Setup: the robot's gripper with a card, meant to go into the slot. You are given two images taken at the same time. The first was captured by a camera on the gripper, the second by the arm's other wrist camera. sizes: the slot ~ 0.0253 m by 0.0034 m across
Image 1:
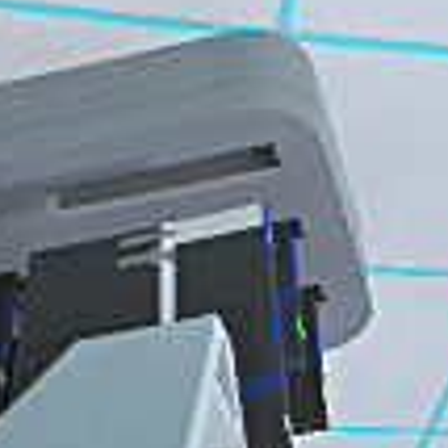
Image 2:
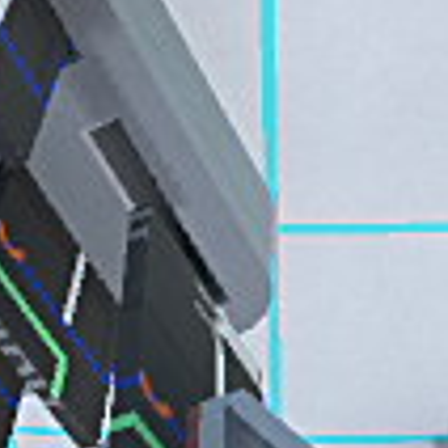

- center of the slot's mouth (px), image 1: (160, 182)
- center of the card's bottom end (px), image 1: (148, 235)
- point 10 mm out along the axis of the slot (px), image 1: (158, 247)
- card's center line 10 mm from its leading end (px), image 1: (146, 306)
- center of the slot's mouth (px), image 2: (158, 220)
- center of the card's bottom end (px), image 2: (199, 294)
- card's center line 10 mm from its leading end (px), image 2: (198, 366)
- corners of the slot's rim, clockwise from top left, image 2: (86, 133), (115, 123), (224, 298), (196, 307)
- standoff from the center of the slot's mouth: 13.7 mm
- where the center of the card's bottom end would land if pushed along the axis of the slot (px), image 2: (209, 209)
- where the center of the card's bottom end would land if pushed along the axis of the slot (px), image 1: (152, 144)

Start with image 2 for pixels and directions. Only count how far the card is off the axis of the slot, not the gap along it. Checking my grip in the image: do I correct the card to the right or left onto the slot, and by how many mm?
Left, 5.2 mm

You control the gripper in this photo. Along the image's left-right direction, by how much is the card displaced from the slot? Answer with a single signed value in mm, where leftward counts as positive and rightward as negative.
-5.2 mm

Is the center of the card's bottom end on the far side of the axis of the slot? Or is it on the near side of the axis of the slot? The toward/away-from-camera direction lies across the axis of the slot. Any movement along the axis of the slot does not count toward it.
near side

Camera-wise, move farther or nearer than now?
Farther

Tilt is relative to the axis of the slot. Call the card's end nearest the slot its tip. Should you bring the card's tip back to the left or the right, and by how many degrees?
The right, 4°

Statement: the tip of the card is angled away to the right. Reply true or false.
false

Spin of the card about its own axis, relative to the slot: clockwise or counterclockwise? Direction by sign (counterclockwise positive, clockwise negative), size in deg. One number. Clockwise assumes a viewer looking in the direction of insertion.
0

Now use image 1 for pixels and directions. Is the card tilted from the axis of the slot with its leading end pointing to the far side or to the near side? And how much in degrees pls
far side, 4°
